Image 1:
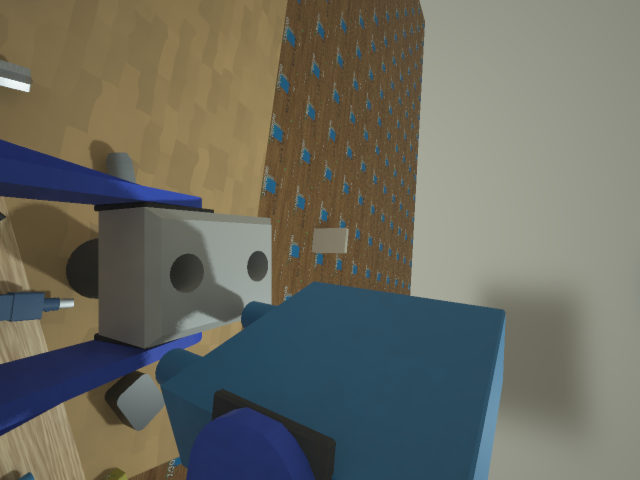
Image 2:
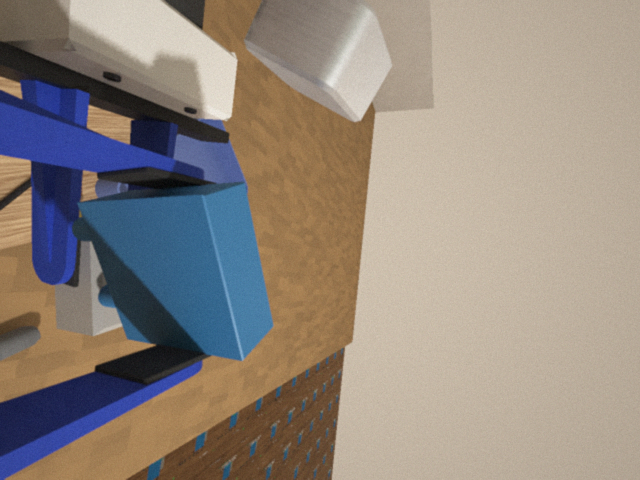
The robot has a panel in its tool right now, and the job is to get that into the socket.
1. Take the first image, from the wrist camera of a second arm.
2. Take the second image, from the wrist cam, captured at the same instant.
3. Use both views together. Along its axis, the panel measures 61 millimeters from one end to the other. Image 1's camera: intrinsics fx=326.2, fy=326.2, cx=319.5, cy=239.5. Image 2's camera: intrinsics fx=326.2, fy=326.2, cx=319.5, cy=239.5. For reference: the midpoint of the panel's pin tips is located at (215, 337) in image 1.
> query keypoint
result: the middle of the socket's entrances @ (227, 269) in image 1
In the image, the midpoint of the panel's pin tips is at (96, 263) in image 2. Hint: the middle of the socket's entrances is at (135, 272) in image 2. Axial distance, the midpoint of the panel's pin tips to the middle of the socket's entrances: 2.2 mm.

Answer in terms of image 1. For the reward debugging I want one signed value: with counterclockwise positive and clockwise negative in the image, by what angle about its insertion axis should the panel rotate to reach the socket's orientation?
-16°

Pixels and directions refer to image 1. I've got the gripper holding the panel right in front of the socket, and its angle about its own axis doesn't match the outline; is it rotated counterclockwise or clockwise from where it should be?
It's rotated 16° counterclockwise from where it should be.
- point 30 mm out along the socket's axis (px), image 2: (197, 278)
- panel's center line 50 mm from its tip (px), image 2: (211, 269)
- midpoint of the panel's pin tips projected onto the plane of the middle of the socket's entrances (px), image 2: (92, 262)
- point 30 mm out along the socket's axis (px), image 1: (323, 275)

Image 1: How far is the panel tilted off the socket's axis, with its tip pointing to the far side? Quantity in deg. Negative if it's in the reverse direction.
1

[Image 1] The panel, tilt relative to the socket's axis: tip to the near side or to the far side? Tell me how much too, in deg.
far side, 1°

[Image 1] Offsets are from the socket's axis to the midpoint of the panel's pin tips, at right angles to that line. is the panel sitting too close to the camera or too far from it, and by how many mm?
too close to the camera, 1.2 mm

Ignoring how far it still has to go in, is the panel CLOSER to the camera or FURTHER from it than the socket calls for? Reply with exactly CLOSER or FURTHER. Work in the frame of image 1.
CLOSER
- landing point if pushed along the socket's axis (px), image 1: (209, 336)
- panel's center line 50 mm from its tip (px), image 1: (415, 404)

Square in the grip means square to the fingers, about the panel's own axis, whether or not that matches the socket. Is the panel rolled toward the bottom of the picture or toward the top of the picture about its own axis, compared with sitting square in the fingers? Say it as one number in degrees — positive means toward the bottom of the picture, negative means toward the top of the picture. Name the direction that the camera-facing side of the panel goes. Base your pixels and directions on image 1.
20

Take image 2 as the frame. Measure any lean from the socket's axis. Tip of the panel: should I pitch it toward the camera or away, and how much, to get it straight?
Toward, 3°
